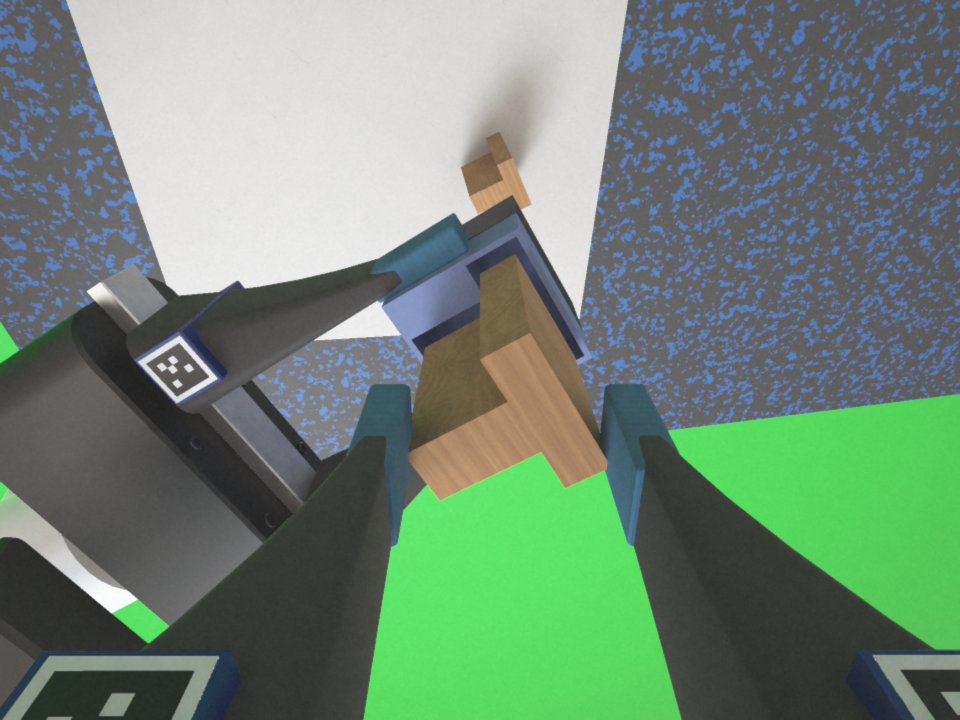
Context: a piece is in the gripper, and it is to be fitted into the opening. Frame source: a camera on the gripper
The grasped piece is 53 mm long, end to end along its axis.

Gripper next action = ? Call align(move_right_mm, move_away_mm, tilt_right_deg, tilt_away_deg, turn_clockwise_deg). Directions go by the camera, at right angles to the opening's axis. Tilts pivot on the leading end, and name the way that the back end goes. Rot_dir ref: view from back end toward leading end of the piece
align(-0.6, -1.2, -1, 0, 0)
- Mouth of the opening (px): (488, 332)
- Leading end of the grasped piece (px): (490, 337)
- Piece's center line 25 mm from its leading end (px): (492, 378)
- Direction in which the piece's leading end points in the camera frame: [0.00, -0.44, 0.90]
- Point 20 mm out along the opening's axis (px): (489, 364)
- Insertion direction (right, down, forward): [0.01, -0.44, 0.90]
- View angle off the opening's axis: 23.6°
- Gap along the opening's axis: 0.7 mm
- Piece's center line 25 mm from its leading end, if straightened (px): (491, 379)
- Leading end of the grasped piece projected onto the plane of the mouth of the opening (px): (490, 336)
